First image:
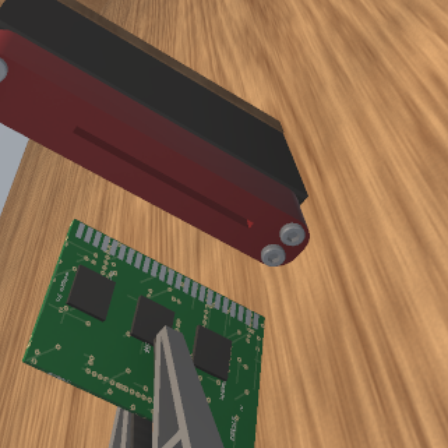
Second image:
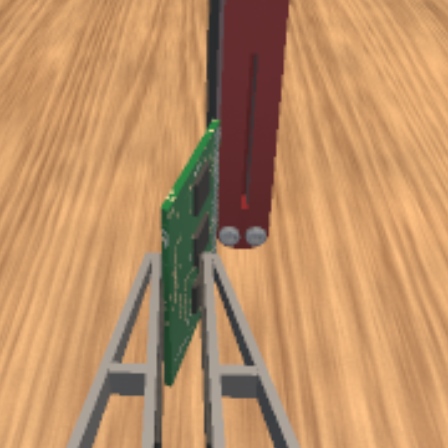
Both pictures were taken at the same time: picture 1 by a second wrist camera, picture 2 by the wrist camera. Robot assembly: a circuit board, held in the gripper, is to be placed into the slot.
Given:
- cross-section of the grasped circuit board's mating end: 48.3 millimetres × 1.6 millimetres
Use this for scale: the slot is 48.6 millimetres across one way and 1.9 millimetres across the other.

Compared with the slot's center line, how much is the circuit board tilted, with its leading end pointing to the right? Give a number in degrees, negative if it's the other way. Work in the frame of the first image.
12.2
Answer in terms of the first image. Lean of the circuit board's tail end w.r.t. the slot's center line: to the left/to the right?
left
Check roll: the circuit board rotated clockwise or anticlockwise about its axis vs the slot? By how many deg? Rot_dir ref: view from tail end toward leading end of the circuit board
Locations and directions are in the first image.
anticlockwise, 0.5°
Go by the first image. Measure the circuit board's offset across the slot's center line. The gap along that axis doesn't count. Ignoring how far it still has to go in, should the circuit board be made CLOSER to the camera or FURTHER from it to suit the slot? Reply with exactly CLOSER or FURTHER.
CLOSER
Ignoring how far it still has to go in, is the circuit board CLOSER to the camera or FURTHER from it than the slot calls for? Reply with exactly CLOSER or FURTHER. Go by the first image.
FURTHER
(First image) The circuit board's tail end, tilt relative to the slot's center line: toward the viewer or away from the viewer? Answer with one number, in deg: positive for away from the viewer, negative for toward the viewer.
16.7
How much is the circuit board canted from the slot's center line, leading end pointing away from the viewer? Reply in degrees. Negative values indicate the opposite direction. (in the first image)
-16.7
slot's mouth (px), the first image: (165, 179)
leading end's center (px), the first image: (171, 270)
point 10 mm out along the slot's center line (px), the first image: (166, 203)
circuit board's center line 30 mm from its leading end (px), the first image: (142, 407)
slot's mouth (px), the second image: (249, 136)
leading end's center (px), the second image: (214, 204)
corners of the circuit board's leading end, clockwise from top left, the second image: (213, 120), (220, 121), (215, 278), (209, 276)
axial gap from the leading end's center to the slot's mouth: 18.0 mm
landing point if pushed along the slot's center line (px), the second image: (211, 158)
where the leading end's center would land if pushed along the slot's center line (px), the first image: (168, 221)
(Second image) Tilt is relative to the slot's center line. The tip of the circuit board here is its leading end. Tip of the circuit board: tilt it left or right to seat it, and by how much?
Left by 20.2°
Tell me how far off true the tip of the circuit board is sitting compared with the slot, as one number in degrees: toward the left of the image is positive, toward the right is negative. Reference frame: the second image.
-20.2°
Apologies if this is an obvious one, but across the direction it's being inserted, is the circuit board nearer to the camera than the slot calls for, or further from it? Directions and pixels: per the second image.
further
